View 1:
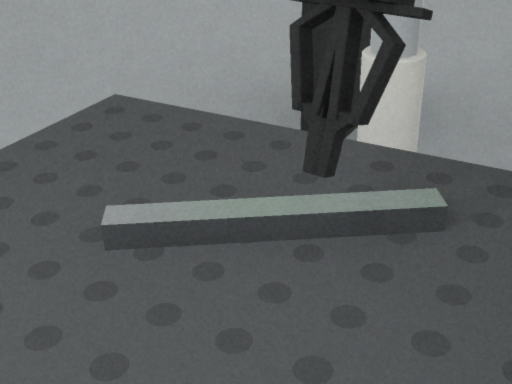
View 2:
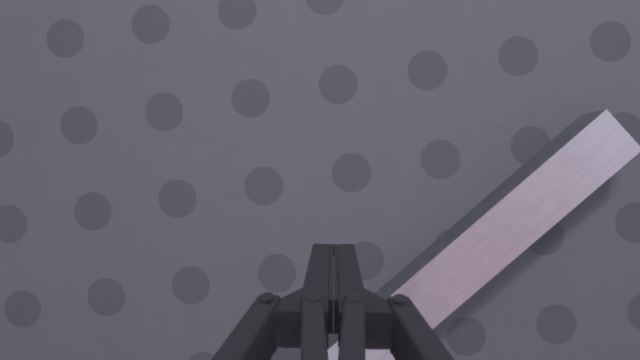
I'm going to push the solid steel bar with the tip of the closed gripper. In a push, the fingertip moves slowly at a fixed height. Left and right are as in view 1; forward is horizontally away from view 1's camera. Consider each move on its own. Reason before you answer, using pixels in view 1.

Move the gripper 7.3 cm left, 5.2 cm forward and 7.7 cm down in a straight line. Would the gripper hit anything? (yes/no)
Path of the gripper's tip: [318, 173] to [222, 230]
Height above the table: 8.5 cm to 0.8 cm
After 9.0 cm, a finger hits the solid steel bar at [245, 216].
Answer: yes

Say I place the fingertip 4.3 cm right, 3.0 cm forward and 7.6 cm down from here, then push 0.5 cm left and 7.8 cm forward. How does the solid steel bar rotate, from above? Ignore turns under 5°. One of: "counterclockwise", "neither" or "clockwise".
Center of mass: [274, 218]
Path: [367, 240] to [348, 192]
Looking along the push, its line passes 7.0 cm right of the center of mass.
Pushing on the right turns it counterclockwise.
Answer: counterclockwise

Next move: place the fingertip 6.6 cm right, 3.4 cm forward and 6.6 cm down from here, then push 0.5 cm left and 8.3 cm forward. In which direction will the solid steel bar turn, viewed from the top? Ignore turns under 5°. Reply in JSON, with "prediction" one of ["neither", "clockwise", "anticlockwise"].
Center of mass: [274, 218]
Path: [396, 226] to [373, 178]
Looking along the push, its line passes 9.4 cm right of the center of mass.
Pushing on the right turns it counterclockwise.
Answer: {"prediction": "anticlockwise"}

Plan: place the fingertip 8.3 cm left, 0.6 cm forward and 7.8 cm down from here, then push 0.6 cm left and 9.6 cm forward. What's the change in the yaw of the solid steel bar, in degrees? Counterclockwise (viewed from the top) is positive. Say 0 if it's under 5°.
Center of mass: [274, 218]
Path: [206, 263] to [206, 201]
Looking along the push, its line passes 5.7 cm left of the center of mass.
Pushing on the left turns it clockwise.
Answer: -30

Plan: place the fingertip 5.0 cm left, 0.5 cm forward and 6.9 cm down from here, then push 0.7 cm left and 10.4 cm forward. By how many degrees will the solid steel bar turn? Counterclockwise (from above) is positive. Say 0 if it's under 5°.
Center of mass: [274, 218]
Path: [249, 254] to [242, 188]
Looking along the push, its line passes 2.4 cm left of the center of mass.
Pushing on the left turns it clockwise.
Answer: -31

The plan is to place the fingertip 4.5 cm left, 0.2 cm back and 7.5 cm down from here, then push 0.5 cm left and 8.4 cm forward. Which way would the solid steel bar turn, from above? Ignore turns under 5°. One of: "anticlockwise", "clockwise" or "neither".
Center of mass: [274, 218]
Path: [256, 265] to [249, 209]
Looking along the push, its line passes 2.0 cm left of the center of mass.
Pushing on the left turns it clockwise.
Answer: clockwise

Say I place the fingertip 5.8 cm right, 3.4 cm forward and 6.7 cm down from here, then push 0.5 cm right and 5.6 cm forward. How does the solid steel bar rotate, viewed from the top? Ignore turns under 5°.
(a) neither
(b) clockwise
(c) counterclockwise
Center of mass: [274, 218]
Path: [386, 227] to [381, 193]
Looking along the push, its line passes 9.0 cm right of the center of mass.
Pushing on the right turns it counterclockwise.
Answer: c

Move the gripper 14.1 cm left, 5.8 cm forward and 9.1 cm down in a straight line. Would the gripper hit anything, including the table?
Path of the gripper's tip: [318, 173] to [142, 241]
Height above the table: 8.5 cm to -0.6 cm
After 11.5 cm, a finger hits the solid steel bar at [201, 218].
Answer: Yes
